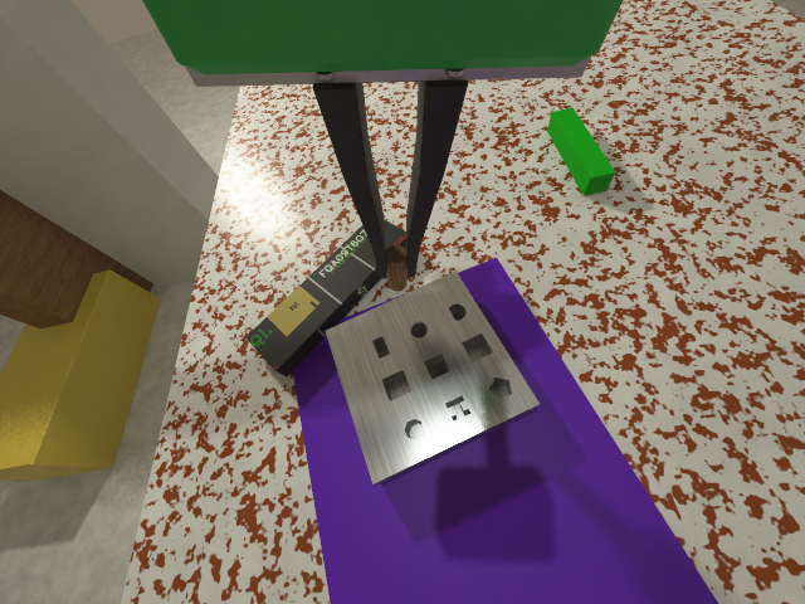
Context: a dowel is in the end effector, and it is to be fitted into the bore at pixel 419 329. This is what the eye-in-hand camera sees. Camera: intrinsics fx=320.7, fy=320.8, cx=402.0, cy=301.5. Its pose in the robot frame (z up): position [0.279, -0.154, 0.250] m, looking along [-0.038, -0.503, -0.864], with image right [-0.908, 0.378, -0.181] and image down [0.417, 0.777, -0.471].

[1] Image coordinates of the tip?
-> [397, 283]

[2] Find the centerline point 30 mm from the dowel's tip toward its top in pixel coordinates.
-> [396, 261]

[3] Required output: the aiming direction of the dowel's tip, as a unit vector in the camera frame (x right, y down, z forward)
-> [0.01, 0.39, 0.92]

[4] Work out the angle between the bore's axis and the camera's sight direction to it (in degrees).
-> 25°

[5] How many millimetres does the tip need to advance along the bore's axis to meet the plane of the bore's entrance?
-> 45 mm

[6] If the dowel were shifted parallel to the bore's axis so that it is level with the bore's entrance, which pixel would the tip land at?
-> [408, 312]

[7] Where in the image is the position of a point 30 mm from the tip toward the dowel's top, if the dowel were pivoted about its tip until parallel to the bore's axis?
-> [388, 257]

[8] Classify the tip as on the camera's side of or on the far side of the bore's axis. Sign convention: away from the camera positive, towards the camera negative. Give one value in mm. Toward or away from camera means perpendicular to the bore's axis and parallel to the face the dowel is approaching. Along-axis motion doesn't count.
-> 17

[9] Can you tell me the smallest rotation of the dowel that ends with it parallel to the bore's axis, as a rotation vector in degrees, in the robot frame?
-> [9, 7, 0]

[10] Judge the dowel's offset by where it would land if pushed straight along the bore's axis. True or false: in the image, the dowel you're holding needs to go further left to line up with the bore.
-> False

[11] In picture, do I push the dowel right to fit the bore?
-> Yes

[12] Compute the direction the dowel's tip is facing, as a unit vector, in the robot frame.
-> [0.12, -0.16, -0.98]

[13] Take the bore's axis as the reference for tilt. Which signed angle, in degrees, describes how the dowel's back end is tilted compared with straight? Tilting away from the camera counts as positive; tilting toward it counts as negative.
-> -8°

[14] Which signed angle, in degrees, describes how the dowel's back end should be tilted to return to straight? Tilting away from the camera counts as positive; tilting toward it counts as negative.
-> +8°

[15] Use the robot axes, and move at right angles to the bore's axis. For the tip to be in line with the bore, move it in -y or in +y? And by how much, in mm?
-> +y, 18 mm

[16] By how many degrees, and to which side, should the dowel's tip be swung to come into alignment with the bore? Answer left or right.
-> 8 degrees, right

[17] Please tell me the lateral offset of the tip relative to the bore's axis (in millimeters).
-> 18 mm
